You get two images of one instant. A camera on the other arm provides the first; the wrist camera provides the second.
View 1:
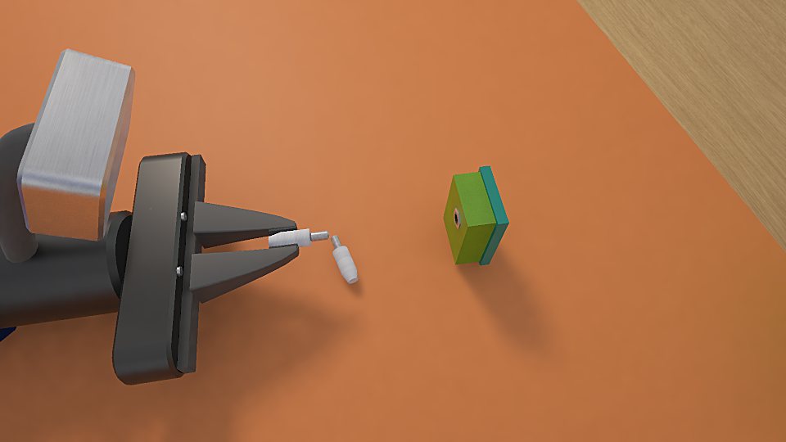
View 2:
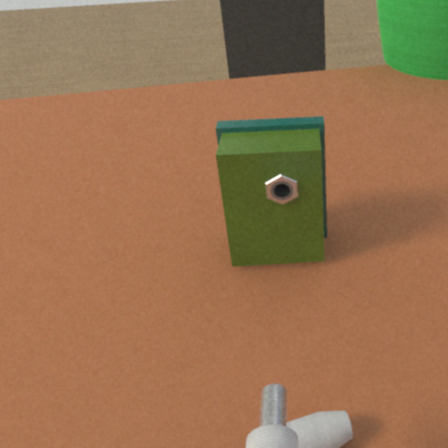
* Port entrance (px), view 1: [456, 218]
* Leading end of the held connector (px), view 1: [329, 234]
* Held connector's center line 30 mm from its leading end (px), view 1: [277, 241]
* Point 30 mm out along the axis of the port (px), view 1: [407, 225]
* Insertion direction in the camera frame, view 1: [0.99, -0.13, 0.11]
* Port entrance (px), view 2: [281, 190]
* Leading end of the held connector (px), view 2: [274, 388]
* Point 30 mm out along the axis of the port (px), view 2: [280, 246]
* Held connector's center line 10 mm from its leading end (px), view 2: [272, 435]
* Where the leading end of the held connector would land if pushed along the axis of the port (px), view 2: [281, 190]
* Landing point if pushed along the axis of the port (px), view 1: [456, 218]
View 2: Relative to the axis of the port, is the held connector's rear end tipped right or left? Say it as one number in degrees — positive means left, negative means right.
+0.2
